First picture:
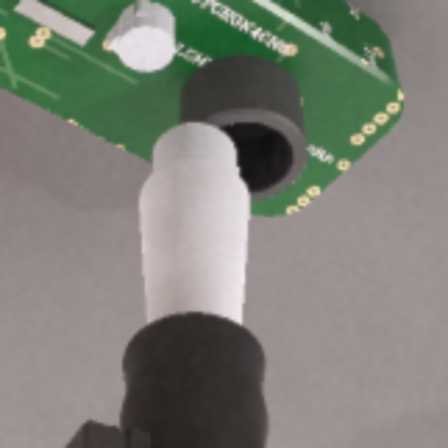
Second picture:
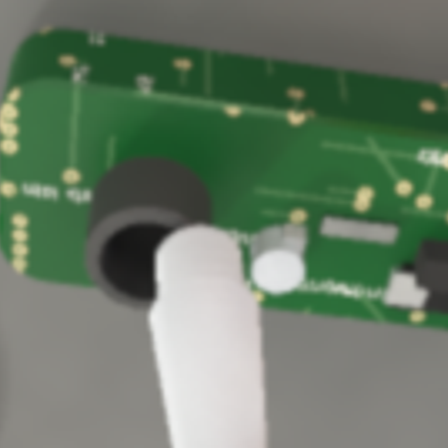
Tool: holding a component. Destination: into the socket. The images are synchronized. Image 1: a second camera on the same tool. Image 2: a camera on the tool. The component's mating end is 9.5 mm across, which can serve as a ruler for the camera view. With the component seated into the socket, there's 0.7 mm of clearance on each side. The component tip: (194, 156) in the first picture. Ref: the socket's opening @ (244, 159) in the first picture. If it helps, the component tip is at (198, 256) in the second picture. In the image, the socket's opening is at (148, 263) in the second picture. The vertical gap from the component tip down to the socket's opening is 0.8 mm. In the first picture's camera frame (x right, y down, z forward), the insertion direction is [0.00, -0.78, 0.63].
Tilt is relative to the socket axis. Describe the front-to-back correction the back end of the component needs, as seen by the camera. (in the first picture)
Leaning away from the camera
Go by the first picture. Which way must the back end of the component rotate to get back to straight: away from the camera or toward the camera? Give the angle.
Away from the camera, 8°
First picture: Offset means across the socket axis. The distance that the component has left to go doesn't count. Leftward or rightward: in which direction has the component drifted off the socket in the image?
Leftward
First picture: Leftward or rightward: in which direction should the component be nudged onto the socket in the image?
Rightward
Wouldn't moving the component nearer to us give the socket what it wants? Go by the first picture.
No
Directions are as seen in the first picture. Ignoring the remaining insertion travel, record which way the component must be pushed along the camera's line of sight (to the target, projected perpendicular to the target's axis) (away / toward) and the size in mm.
Away, 1.6 mm
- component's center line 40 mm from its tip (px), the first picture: (194, 412)
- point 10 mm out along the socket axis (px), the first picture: (249, 221)
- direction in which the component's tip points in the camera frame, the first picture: [0.03, -0.68, 0.73]
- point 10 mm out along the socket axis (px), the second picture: (145, 321)
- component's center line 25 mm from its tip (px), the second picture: (218, 433)
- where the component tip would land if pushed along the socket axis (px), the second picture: (198, 252)
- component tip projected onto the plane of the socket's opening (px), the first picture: (194, 151)
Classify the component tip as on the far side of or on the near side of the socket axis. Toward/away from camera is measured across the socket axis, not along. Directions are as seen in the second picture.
near side
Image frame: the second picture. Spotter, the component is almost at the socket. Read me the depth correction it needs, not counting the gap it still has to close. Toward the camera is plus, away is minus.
-1.9 mm
